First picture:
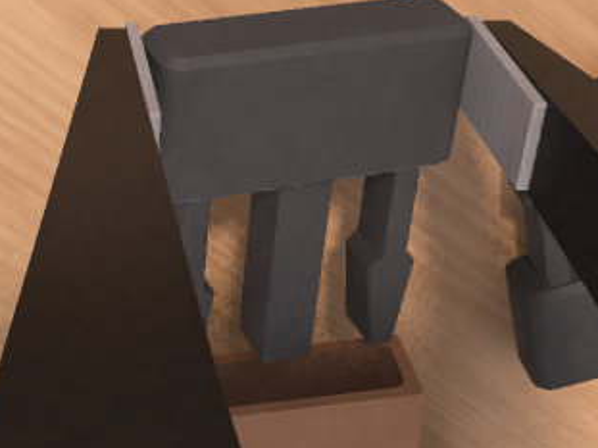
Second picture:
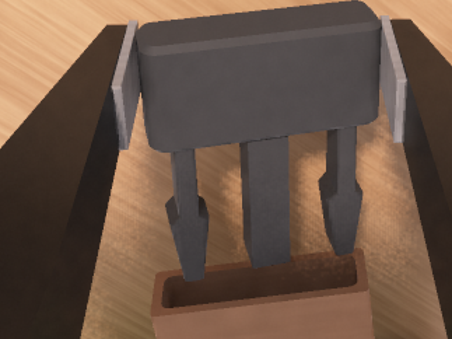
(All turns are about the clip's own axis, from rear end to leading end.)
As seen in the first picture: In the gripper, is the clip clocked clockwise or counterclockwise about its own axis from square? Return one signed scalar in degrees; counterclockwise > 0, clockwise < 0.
12

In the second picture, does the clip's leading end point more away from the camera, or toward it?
away

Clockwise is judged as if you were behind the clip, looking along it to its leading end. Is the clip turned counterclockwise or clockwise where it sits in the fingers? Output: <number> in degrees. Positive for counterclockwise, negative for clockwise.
12
